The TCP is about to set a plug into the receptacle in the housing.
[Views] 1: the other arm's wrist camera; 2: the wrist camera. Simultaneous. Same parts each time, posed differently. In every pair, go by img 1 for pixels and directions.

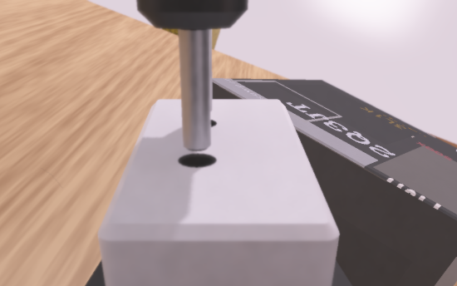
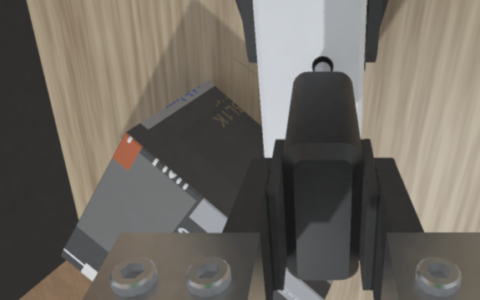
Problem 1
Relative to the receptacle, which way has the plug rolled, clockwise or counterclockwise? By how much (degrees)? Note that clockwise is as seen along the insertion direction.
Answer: 0°
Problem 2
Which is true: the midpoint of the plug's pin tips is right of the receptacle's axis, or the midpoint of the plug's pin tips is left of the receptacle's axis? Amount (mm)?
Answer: 0.0 mm
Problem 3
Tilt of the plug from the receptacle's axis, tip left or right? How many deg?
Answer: 0°
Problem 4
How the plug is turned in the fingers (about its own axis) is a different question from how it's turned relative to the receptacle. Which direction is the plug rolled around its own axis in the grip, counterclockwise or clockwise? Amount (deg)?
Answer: 0°
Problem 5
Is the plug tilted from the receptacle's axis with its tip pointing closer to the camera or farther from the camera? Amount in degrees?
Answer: 0°
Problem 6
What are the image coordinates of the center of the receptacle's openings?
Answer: [199, 140]
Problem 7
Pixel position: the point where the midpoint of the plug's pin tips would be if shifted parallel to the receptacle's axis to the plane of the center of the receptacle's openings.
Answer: [199, 140]

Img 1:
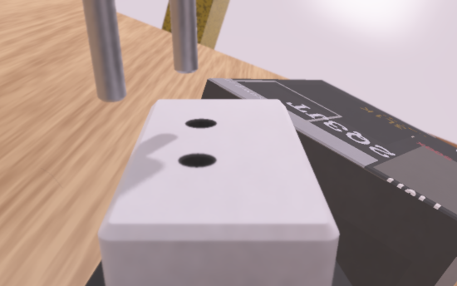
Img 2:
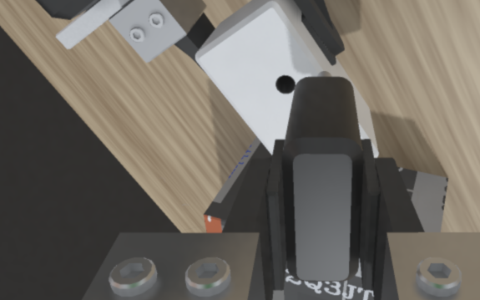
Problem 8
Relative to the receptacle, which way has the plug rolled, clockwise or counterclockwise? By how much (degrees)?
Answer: Clockwise, 33°
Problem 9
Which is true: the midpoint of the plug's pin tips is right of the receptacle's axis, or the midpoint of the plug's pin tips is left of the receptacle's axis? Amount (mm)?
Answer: Left, 7.5 mm
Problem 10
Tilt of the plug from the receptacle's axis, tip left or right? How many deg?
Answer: Right, 1°
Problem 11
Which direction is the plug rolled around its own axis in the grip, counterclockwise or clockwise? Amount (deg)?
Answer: 0°
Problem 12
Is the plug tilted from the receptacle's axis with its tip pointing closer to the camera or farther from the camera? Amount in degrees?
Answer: Farther, 2°
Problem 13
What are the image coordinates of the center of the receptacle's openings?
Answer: [199, 140]
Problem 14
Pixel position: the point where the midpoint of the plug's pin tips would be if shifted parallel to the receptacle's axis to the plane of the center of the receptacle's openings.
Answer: [156, 139]

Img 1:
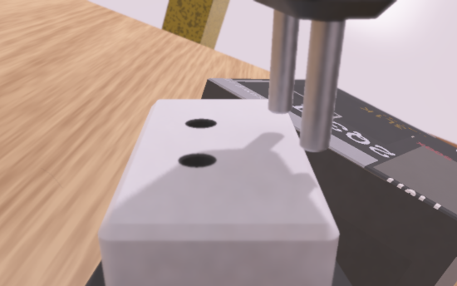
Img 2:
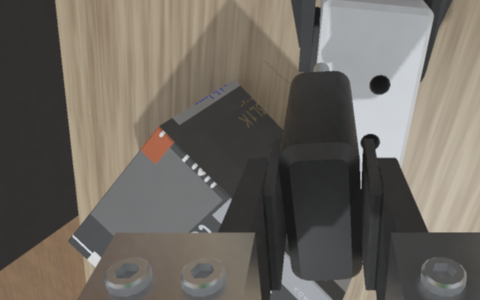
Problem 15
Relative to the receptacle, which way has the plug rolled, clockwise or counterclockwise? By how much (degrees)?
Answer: Counterclockwise, 9°
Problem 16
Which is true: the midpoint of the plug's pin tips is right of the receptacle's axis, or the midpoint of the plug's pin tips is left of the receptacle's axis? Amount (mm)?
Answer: Right, 16.2 mm
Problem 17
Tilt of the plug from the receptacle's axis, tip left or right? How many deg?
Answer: 0°
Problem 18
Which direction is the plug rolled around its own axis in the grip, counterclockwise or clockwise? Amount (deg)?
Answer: Counterclockwise, 3°
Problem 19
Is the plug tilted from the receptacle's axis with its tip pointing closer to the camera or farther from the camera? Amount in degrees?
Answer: 0°
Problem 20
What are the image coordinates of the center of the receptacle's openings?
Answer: [199, 140]
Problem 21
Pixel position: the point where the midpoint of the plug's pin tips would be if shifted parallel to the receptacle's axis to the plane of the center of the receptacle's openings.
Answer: [293, 149]

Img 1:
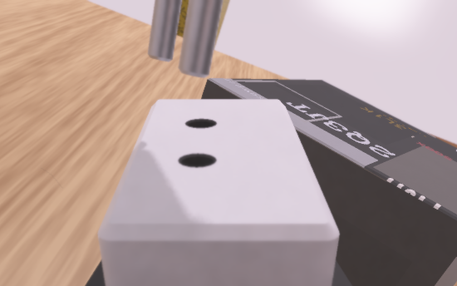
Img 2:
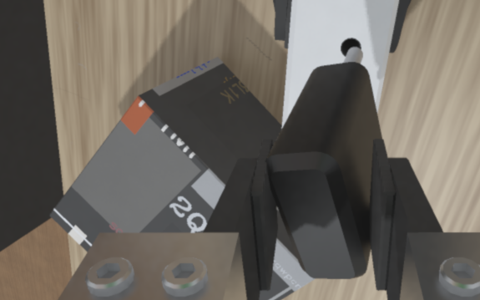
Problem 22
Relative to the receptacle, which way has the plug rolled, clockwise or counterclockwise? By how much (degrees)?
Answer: Counterclockwise, 20°
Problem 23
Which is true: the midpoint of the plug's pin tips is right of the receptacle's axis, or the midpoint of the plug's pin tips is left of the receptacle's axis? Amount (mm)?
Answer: Left, 3.7 mm
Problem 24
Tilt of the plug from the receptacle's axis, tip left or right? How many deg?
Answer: Left, 12°
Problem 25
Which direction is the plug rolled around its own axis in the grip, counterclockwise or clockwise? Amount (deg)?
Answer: Counterclockwise, 14°
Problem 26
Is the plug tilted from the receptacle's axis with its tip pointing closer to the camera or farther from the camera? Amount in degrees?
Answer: Closer, 8°
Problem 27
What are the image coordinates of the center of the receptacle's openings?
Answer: [199, 140]
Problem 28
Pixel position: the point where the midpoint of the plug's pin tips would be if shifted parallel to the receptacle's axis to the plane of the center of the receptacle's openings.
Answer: [178, 146]

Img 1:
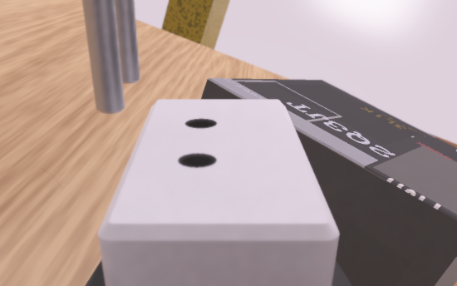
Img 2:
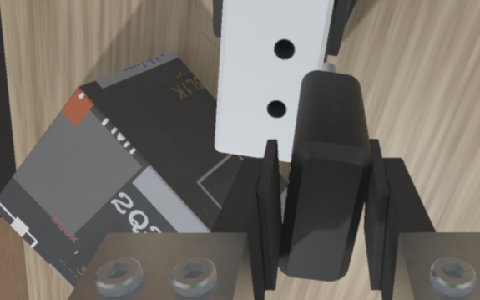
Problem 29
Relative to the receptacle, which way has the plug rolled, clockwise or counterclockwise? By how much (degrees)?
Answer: Counterclockwise, 1°
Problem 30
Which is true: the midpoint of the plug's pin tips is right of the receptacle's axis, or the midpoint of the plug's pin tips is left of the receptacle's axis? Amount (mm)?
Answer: Left, 13.0 mm
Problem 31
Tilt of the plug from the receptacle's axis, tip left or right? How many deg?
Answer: 0°
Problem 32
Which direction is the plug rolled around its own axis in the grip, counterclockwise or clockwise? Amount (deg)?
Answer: Clockwise, 9°
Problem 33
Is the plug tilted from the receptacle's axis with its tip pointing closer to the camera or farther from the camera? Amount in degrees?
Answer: 0°
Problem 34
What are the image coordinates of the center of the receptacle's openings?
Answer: [199, 140]
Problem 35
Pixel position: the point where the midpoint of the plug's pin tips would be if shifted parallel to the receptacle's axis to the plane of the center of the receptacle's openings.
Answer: [125, 137]
